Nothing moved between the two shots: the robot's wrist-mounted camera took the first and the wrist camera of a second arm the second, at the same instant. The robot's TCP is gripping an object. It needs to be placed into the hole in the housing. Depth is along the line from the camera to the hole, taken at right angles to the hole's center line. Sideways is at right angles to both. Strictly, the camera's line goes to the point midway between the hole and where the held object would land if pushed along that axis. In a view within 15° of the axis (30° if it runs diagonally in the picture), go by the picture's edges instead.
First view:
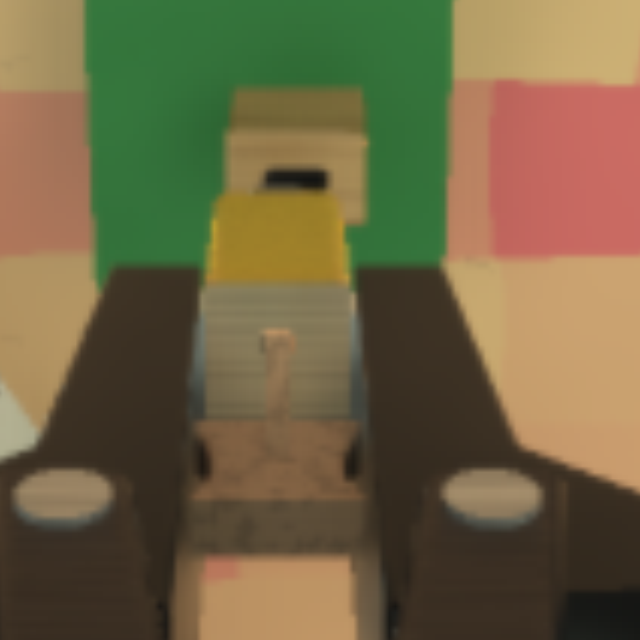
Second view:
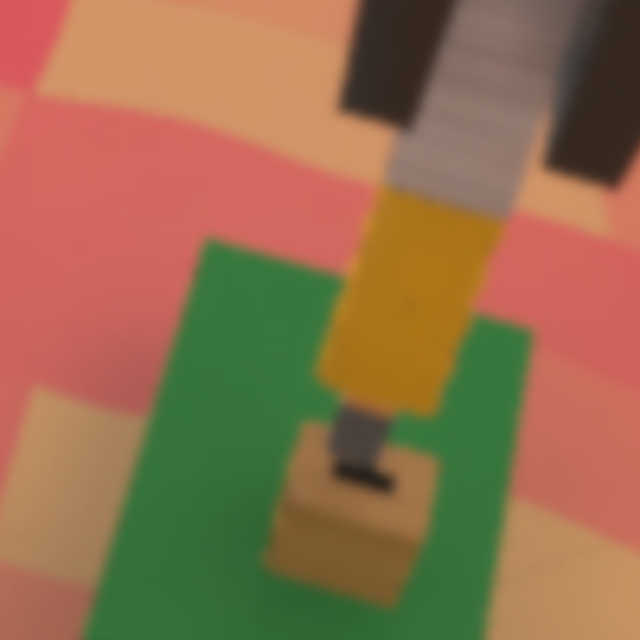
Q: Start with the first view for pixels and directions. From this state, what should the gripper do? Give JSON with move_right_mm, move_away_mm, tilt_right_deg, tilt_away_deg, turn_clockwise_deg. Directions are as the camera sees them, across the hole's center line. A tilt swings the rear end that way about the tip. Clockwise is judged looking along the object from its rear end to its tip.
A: {"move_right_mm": 1.7, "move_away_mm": -0.2, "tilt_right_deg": -1, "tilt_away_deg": 8, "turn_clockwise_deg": 0}
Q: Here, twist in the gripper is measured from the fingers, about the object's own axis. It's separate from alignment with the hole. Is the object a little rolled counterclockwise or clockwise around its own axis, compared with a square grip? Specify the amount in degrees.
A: Unclear from this view: somewhere between 6° clockwise and 23° counterclockwise. A closer look or another angle would help.
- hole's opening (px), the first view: (296, 180)
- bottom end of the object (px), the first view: (277, 194)
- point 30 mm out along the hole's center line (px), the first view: (293, 331)
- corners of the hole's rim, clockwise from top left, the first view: (265, 170), (327, 170), (327, 191), (266, 191)
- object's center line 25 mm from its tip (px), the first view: (277, 278)
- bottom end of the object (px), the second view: (351, 454)
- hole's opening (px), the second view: (363, 476)
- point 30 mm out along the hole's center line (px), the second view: (436, 276)
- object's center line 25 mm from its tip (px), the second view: (421, 260)
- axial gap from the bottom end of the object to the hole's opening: 2.9 mm
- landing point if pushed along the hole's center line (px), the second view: (345, 472)
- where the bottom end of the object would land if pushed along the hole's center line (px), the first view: (278, 182)
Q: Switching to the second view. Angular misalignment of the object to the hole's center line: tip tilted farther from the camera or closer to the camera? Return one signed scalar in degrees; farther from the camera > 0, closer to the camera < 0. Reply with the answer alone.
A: -8
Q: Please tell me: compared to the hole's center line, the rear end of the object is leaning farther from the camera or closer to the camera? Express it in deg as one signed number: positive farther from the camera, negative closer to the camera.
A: 8
